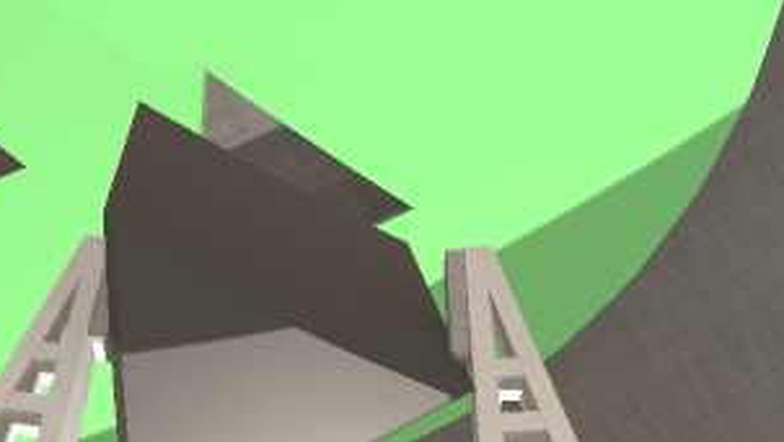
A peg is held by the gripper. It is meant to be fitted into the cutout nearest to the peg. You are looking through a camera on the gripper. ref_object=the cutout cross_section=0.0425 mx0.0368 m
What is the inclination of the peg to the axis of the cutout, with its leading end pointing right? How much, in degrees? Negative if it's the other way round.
-9

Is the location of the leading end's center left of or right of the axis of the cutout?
left

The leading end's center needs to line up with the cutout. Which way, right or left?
right

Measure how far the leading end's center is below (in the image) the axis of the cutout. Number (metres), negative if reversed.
0.0003

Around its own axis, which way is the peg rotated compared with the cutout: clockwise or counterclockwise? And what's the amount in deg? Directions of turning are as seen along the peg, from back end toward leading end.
counterclockwise, 3°

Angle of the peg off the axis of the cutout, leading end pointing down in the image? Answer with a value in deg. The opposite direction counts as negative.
-9

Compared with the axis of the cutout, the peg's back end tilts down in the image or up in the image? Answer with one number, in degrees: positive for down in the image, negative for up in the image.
9
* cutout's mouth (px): (268, 197)
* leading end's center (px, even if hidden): (231, 243)
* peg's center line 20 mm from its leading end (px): (233, 304)
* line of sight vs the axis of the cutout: 13°

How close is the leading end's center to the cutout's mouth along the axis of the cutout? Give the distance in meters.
Hard to tell when looking along the axis: probably 0.0250 to 0.0440 m. A side view would help.
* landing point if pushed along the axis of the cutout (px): (262, 199)
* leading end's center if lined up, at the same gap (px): (239, 241)
